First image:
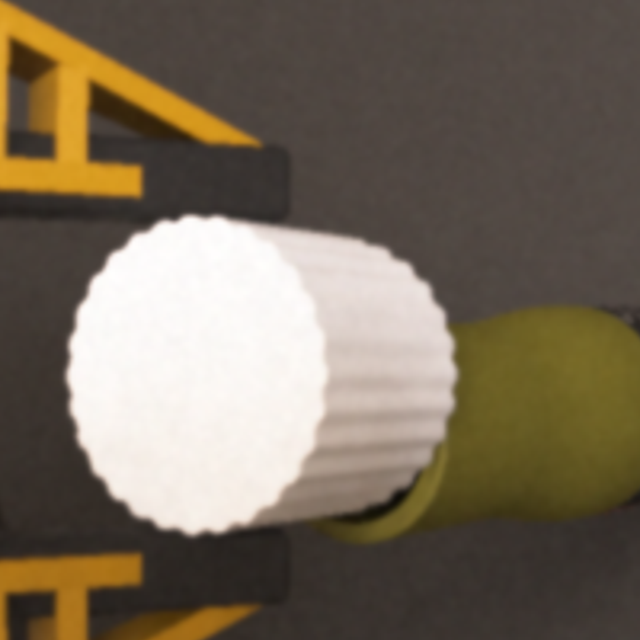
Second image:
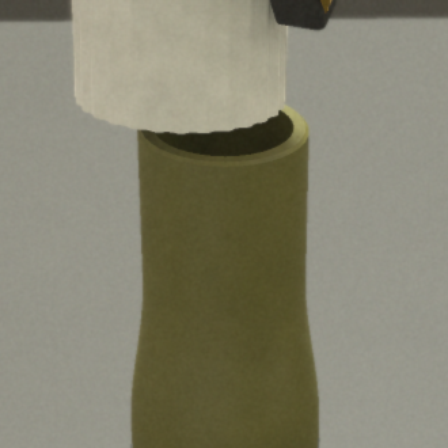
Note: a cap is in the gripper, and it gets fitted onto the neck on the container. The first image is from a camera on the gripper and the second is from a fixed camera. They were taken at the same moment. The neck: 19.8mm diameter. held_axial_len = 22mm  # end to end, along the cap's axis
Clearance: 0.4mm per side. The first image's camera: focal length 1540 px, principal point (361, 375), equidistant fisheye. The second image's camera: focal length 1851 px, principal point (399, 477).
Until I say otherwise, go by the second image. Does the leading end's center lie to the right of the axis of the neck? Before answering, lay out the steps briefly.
Leading end at (181, 98), neck at (223, 125)
Gap along the axis ≈ 2.4 mm
Pushed straight on, it lands at (181, 117)
Its miss has a component of 42.0 px left
Scale that way ≈ 8.69 px/mm
Offset = 42.0 / 8.69 = 4.8 mm
Answer: No

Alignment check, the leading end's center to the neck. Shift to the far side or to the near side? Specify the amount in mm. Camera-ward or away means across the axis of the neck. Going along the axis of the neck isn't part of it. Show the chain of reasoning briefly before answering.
The second image: leading end at (181, 98), neck at (223, 125)
The first image: leading end at (332, 375), neck at (350, 433)
Let g be the gap along the axis, d the offset away from the second image's camera, and s the offset to the right in the second image
s ≈ -4.8 mm
In the second image it looks 3.1 mm out along the axis: 0.91 g + 0.42 d + 0.01 s = 3.1
In the first image it looks 1.0 mm out along the axis: 0.57 g - 0.77 d - 0.28 s = 1.0
Solving: g = 2.4 mm, d = 2.2 mm
Answer: 2.2 mm to the near side

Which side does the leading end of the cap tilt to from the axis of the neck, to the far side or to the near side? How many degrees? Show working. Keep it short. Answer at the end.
Leading end at (181, 98)
10 mm back along its center line: (180, 12)
If it were straight, that would be at (179, 14)
The difference has a component of 3.1 px to the far side
At about 3.33 px/mm, that's 3.1 / 3.33 = 0.9 mm
Its tail end leans asin(0.9 / 10) = 5° that way, so its leading end points to the near side
Answer: 5° to the near side

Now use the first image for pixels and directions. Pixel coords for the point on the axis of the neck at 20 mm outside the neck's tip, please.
(205, 448)

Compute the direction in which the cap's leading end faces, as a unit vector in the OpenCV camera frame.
[0.49, 0.00, 0.87]

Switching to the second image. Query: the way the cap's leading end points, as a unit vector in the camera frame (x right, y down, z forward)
[-0.06, 0.87, 0.50]

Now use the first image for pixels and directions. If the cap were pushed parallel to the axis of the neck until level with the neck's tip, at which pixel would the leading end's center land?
(348, 374)
